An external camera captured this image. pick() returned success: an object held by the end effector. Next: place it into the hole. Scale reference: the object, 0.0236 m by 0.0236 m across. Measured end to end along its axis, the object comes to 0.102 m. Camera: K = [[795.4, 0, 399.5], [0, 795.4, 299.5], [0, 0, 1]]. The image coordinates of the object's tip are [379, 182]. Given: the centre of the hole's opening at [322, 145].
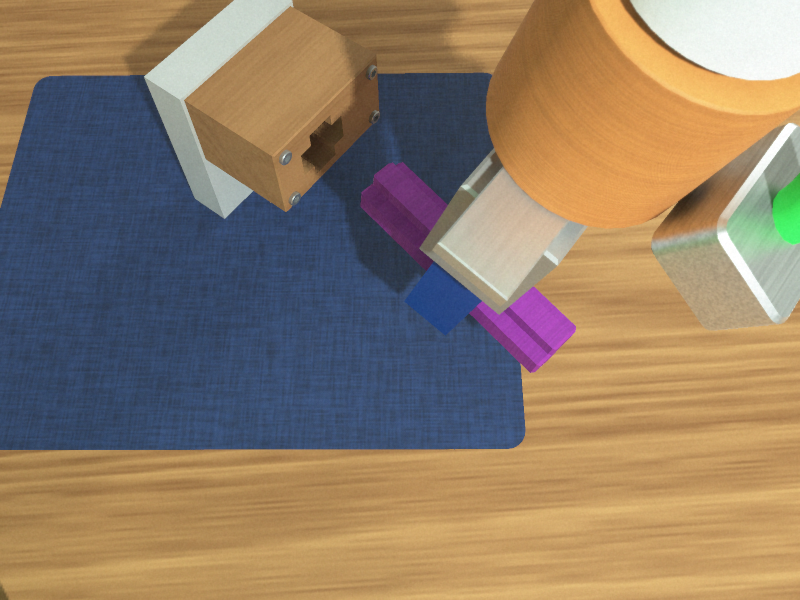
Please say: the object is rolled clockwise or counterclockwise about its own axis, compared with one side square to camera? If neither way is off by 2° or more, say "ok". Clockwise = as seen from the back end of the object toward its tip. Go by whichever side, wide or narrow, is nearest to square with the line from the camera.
clockwise
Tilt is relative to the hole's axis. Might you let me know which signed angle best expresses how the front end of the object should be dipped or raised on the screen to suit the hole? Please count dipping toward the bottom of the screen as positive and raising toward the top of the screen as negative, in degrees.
+12°
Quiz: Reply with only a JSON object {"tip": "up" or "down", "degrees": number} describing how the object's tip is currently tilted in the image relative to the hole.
{"tip": "up", "degrees": 12}
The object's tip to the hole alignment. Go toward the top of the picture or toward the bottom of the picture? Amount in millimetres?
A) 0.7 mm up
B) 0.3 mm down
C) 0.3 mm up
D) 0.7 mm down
A
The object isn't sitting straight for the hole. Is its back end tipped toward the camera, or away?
Away
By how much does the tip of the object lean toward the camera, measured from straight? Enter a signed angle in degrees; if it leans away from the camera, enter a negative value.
3°
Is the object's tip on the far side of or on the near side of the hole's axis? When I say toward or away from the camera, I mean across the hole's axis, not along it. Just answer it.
near side
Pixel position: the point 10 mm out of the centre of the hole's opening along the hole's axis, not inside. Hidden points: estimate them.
[340, 156]
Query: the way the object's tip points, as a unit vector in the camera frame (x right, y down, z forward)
[-0.69, -0.69, 0.21]
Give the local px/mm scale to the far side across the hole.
1.1
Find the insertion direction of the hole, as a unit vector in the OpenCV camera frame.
[-0.80, -0.53, 0.29]
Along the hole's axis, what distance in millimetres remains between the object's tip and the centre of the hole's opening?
32.3 mm
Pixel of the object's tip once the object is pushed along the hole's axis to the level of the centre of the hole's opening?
[320, 146]
